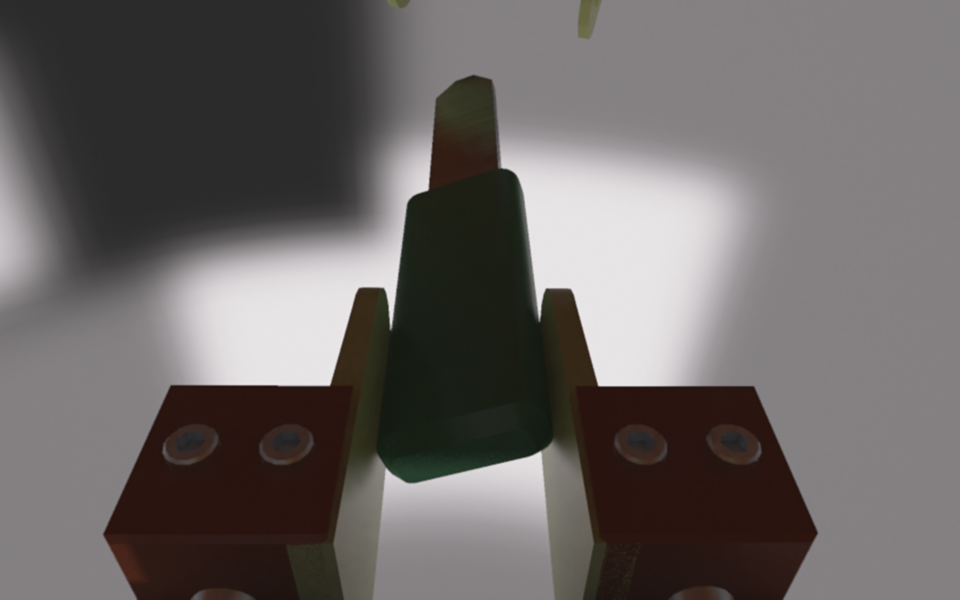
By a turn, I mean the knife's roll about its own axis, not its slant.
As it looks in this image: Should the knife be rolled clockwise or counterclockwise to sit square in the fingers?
clockwise
